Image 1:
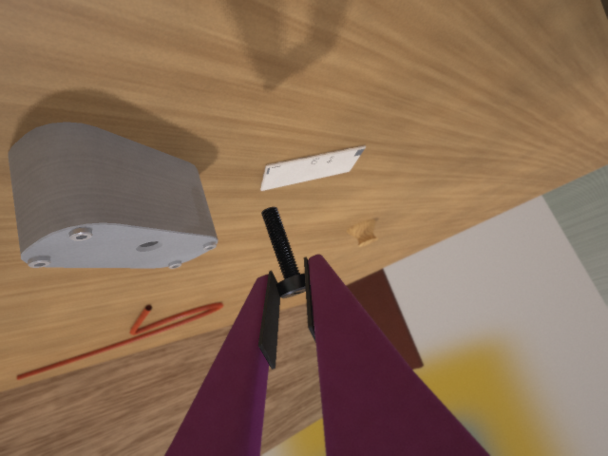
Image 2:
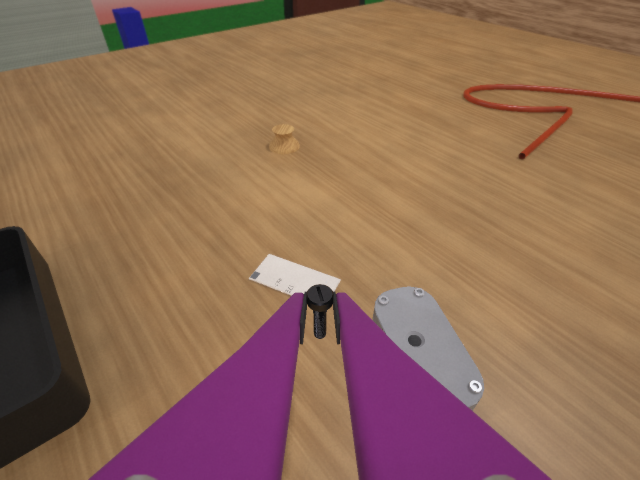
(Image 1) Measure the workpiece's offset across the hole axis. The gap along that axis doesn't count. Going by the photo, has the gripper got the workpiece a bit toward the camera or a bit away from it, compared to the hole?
A bit toward the camera, 14.2 mm.
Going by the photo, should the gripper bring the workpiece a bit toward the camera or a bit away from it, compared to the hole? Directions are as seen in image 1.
A bit away from the camera, 14.2 mm.
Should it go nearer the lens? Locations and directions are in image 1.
No
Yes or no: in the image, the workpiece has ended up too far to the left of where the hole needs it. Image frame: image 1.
No
